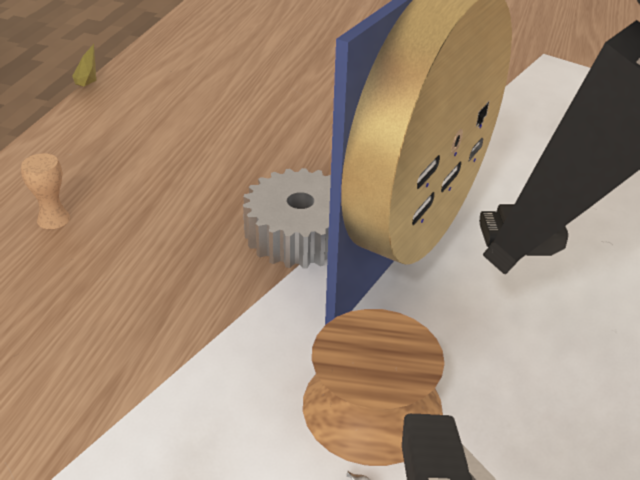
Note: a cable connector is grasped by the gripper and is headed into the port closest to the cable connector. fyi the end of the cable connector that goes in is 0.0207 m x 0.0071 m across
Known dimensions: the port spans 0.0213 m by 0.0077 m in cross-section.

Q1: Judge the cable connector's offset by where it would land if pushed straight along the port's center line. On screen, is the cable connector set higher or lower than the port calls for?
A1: higher
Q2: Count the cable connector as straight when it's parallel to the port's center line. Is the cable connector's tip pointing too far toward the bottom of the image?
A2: Yes
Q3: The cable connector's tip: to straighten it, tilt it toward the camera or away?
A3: Away, by 26°.
